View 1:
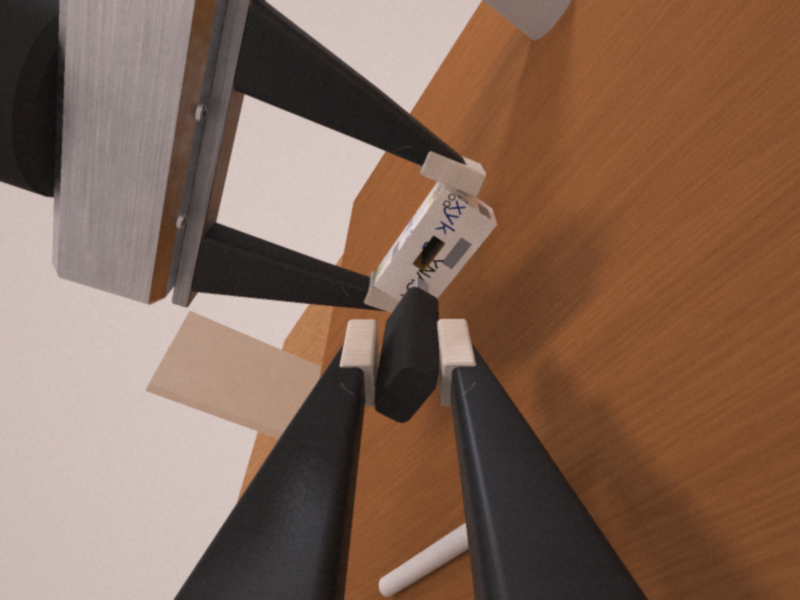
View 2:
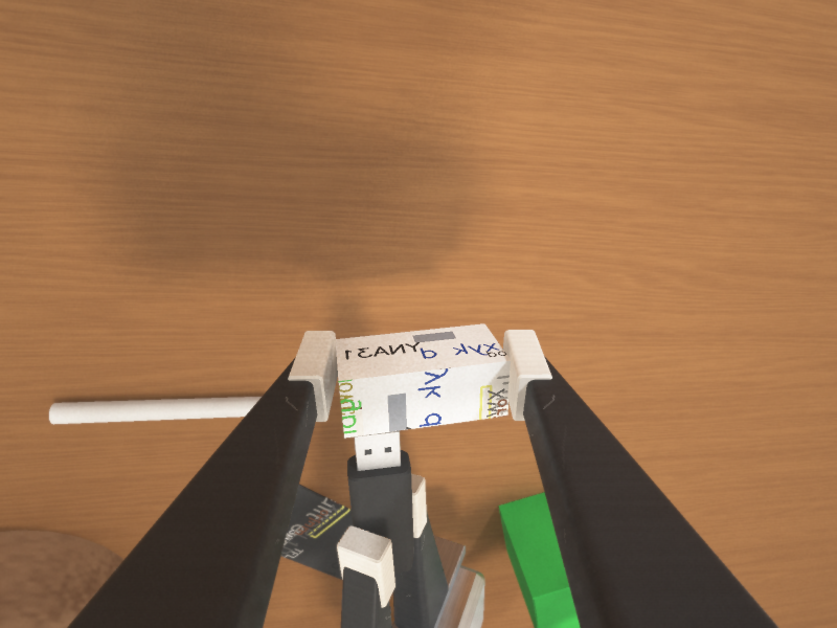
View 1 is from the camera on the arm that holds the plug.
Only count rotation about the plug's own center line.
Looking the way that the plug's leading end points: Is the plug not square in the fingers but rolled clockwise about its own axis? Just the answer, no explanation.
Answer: Yes
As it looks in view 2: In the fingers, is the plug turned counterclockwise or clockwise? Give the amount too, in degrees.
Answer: Counterclockwise, 32 degrees
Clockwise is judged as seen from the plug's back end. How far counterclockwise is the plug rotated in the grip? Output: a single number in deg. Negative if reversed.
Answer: -32
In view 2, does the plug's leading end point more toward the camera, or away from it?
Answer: Toward
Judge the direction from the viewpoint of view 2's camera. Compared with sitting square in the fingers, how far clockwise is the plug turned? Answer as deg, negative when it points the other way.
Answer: -32
